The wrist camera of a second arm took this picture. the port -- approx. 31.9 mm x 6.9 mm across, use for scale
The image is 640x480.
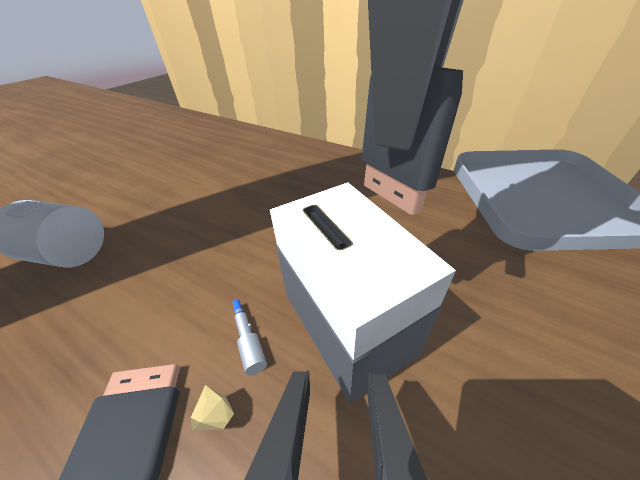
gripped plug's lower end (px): [390, 197]
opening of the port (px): [325, 225]
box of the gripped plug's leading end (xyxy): [364, 182, 420, 215]
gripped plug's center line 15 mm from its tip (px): [396, 164]
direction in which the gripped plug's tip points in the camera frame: [-0.04, 0.80, 0.59]

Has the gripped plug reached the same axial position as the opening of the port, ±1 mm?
no
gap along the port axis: 8.4 mm
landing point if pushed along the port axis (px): [388, 212]

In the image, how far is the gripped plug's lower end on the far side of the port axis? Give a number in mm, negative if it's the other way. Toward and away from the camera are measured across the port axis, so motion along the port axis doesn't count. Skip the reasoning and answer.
11.1

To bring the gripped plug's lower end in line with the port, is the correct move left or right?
left

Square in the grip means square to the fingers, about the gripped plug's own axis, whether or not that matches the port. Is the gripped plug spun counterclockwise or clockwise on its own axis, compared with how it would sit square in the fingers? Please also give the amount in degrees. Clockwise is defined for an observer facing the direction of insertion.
32 degrees clockwise

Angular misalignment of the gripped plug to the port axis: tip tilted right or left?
left

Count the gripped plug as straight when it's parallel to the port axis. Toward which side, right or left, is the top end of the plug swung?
right

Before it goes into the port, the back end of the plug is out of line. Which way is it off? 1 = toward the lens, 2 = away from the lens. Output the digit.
2

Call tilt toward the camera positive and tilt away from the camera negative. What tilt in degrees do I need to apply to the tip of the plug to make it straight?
-7°
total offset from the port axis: 29.4 mm
